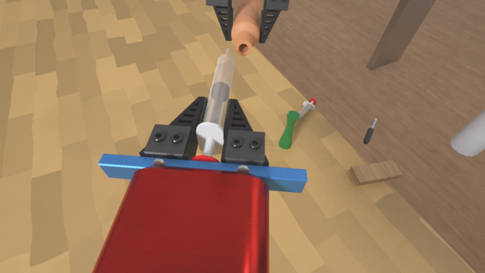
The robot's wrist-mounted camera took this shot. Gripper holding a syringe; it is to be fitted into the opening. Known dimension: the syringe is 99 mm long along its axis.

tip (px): [228, 49]
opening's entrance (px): [243, 48]
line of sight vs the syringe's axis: 31°
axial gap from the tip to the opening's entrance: 1.12 cm
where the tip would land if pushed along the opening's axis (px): [230, 41]

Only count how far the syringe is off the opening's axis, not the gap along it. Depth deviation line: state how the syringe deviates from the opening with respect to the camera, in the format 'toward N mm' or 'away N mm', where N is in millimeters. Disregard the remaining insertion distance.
toward 3.2 mm

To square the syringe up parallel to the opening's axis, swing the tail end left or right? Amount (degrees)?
0°

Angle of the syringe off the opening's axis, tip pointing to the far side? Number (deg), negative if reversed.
0

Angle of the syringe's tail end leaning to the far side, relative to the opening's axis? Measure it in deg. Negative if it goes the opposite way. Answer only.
0
